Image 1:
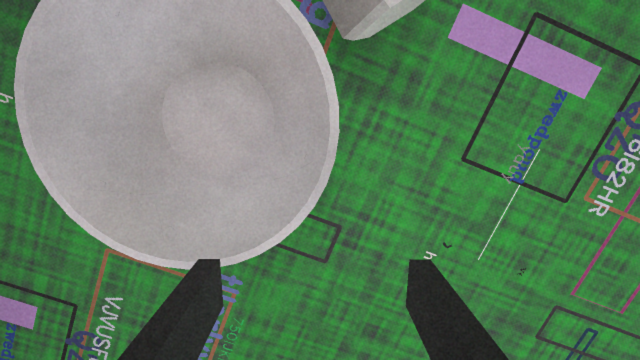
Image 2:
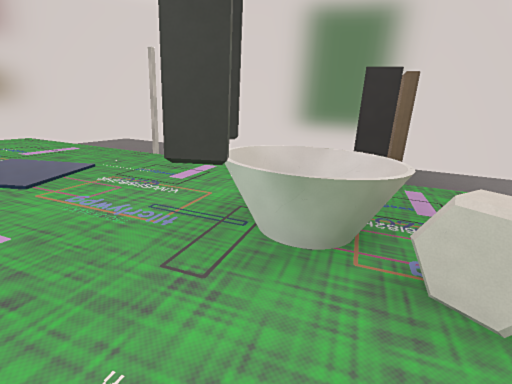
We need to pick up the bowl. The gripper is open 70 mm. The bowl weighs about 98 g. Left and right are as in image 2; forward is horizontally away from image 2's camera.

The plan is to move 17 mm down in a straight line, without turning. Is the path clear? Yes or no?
No
